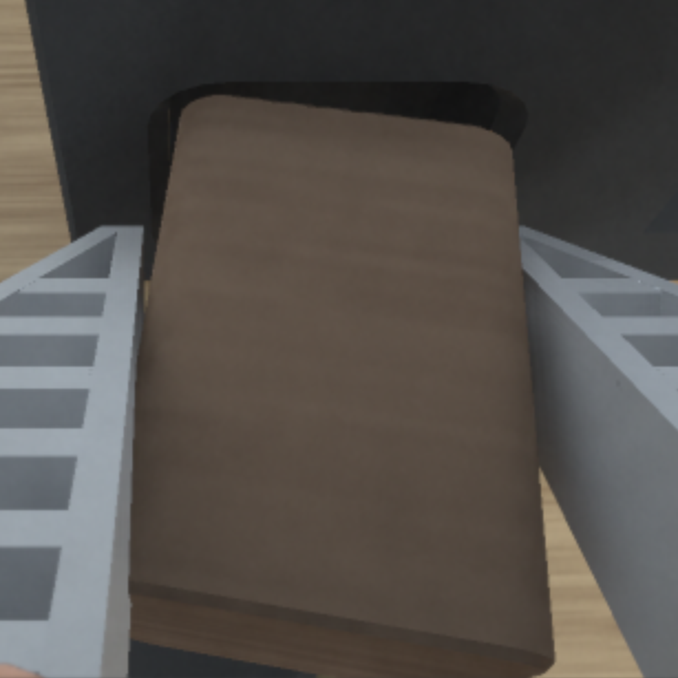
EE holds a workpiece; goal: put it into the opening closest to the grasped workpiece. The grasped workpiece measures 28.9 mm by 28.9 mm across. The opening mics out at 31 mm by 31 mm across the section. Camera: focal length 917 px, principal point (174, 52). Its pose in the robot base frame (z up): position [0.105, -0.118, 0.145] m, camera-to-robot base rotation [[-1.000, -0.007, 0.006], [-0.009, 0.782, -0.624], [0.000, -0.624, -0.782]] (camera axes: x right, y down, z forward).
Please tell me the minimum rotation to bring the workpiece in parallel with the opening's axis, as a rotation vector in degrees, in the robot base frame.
[1, 0, 9]
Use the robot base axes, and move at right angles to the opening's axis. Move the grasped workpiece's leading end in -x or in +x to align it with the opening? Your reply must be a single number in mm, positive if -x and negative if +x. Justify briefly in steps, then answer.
Move right ≈ -0.5 mm, along [-0.98, -0.01, 0.18]
Move away from the camera ≈ 3.0 mm, along [-0.18, 0.00, -0.98]
x: -0.5 × -0.98 + 3.0 × -0.18 = -0.1 mm
Final answer: 0.1
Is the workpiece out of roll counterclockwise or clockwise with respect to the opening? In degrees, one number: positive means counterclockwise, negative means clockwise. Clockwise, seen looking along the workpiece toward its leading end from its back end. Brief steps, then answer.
Across its leading end, its midline runs from (187, 171) to (472, 209)
Matched to the opening, that would run from (187, 171) to (472, 209)
So it's rolled about 0°
Final answer: 0
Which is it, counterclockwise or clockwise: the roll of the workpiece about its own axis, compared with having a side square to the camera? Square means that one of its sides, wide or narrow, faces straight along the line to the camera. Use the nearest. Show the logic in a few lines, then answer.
Across its leading end, its midline runs from (187, 171) to (472, 209)
Square to the camera, that would run from (187, 178) to (475, 202)
So it's rolled about 6° clockwise
Final answer: clockwise
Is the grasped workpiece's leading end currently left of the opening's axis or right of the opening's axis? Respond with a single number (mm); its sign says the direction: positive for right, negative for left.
0.5
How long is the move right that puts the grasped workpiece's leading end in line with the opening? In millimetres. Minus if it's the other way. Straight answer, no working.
-0.5
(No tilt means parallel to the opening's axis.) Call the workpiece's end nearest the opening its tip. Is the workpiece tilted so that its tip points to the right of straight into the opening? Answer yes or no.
yes
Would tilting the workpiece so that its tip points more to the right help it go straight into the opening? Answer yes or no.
no
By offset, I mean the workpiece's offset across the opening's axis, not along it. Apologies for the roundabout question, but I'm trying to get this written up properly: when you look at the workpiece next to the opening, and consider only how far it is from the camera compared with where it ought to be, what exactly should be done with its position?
Move it farther from the camera
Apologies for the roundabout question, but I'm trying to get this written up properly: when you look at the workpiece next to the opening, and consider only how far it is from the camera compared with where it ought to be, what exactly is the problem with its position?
It's too close to the camera
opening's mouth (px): (322, 185)
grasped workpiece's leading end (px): (327, 190)
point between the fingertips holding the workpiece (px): (310, 280)
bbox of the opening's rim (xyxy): [168, 95, 519, 254]
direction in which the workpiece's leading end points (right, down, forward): [0.15, -0.78, 0.61]
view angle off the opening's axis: 60°
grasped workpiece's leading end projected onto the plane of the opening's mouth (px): (325, 169)
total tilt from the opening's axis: 9°
